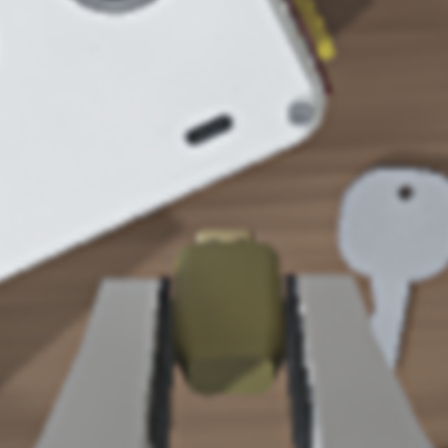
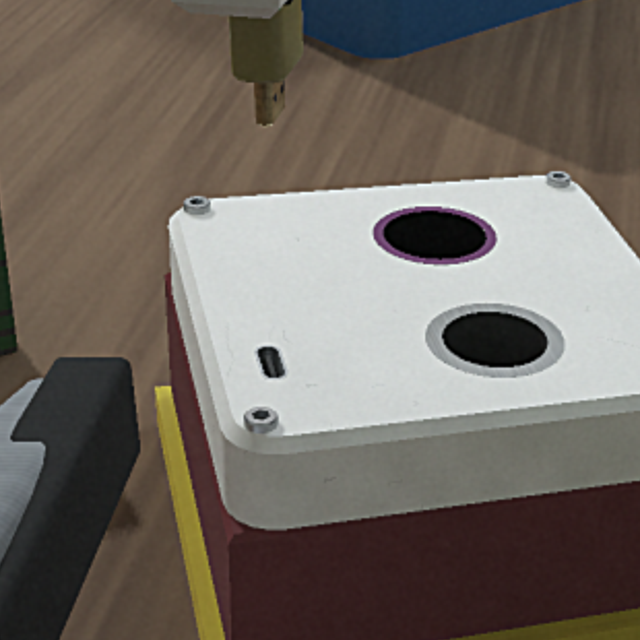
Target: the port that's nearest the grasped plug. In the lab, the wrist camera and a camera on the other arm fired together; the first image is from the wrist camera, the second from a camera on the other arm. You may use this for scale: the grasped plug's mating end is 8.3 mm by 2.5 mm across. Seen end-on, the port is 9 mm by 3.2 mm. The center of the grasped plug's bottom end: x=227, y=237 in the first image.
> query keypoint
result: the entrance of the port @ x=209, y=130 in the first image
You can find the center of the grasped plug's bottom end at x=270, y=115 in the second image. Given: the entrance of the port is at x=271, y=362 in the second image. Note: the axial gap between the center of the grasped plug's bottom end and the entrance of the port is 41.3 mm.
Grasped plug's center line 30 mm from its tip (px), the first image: x=229, y=372
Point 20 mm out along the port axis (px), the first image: x=211, y=179
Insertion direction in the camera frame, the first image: [-0.03, -0.28, 0.96]
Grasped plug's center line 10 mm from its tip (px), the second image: x=267, y=44
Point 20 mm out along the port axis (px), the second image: x=269, y=246
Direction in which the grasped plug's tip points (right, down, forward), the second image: [-0.03, 0.86, 0.51]
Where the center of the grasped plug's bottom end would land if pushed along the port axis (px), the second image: x=273, y=369
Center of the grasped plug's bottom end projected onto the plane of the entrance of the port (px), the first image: x=219, y=125
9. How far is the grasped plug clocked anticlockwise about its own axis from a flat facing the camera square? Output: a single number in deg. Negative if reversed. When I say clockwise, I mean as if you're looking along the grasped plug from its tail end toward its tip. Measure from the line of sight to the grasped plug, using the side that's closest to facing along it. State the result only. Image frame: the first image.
0
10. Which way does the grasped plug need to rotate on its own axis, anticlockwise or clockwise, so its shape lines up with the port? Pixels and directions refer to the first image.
Anticlockwise
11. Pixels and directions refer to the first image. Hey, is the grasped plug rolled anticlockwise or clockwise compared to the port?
Clockwise
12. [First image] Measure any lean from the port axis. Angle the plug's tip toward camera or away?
away
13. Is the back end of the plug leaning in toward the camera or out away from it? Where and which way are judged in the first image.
away
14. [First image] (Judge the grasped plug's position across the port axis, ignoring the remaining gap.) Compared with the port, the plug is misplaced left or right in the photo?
Right
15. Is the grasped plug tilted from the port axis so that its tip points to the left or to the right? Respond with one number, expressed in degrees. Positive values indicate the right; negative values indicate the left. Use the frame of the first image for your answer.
1
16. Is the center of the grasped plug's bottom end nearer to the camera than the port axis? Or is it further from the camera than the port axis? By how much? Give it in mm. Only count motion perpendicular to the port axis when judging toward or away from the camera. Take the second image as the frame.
Nearer, 2 mm
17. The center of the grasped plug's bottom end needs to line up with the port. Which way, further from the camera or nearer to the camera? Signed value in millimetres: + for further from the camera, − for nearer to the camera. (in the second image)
2
